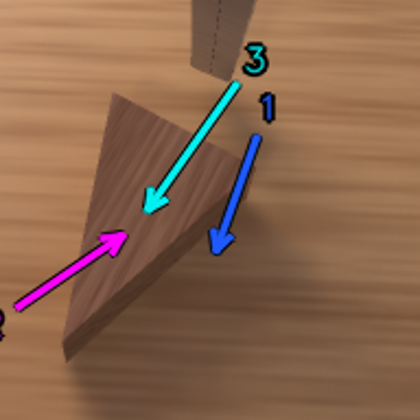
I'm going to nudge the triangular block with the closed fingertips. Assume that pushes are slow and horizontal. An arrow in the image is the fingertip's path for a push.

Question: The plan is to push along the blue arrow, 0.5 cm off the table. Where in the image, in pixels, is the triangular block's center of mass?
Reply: [145, 206]

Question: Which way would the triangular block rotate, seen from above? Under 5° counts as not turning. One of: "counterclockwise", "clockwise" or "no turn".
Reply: clockwise
